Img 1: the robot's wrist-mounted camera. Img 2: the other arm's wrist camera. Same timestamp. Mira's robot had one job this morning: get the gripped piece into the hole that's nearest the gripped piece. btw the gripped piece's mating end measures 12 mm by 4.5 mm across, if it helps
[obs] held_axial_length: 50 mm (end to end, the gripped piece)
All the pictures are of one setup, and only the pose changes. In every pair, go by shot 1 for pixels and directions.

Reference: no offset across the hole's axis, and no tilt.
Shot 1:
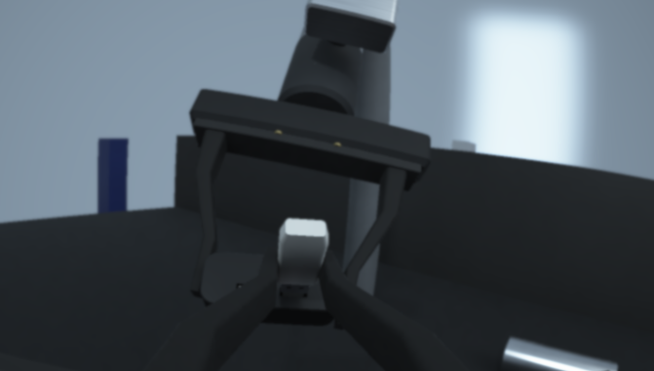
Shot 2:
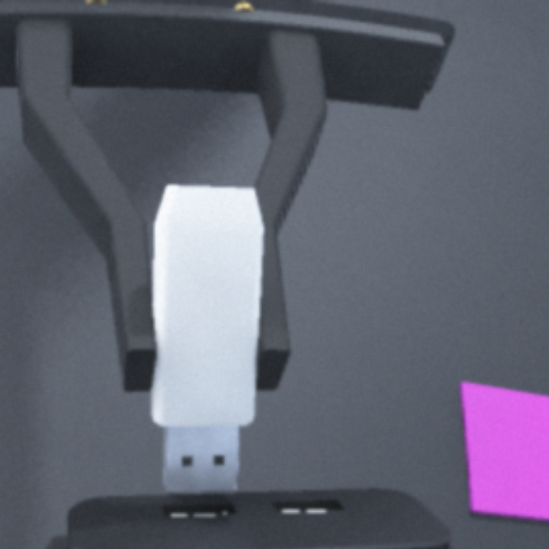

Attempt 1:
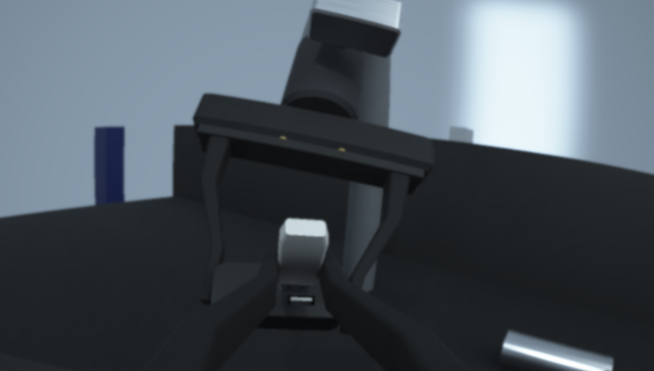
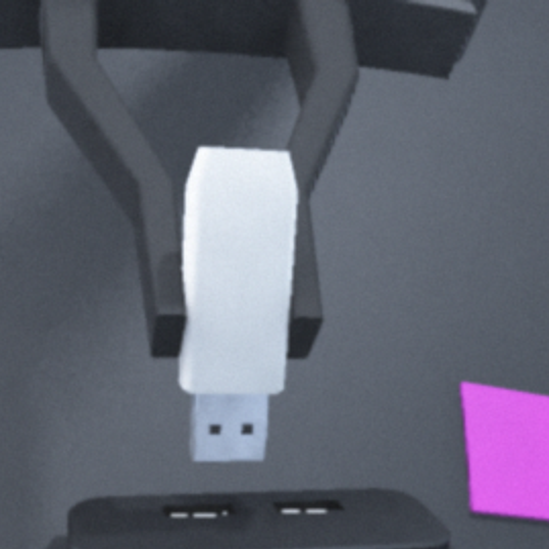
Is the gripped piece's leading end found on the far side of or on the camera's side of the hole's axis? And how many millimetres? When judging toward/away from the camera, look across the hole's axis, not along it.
Far side, 1 mm
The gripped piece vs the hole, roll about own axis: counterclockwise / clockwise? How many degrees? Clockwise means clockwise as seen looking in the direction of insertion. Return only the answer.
Clockwise, 1°
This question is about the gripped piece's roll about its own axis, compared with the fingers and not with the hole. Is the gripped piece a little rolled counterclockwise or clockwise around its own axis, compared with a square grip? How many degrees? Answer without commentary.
0°
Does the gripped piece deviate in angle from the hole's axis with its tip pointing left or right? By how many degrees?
Right, 1°
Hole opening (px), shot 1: [301, 300]
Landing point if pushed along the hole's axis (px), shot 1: [292, 296]
